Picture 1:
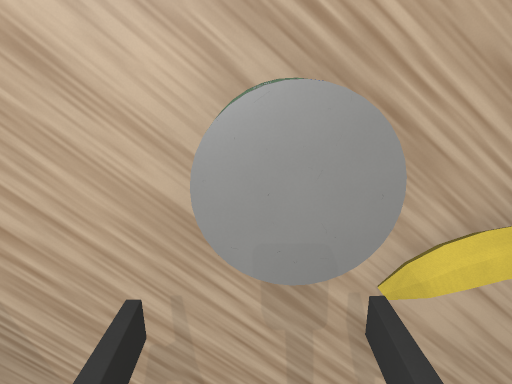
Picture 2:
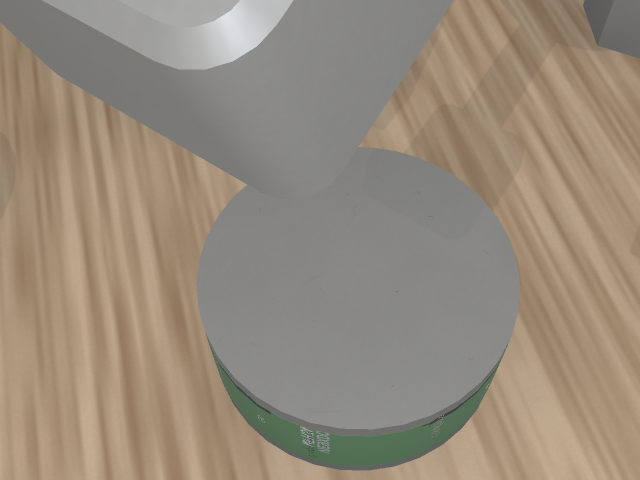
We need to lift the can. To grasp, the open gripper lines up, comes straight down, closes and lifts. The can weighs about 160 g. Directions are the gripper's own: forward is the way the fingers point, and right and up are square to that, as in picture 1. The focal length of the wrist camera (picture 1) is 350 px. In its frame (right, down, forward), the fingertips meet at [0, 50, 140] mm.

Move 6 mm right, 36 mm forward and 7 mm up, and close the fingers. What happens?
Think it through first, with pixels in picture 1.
Open fingertips: [177, 258] and [357, 256]
Their height above the table: 12 mm
Way in: clear.
The fingers overlap it by 23 mm from their tips.
They only catch its edge, so the first finger pushes it aside.
Answer: A finger catches its edge, and pushes it aside.

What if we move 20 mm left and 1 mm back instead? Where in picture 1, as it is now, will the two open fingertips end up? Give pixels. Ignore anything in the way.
[91, 322] and [316, 319]

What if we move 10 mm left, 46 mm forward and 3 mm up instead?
[150, 256] and [321, 253]
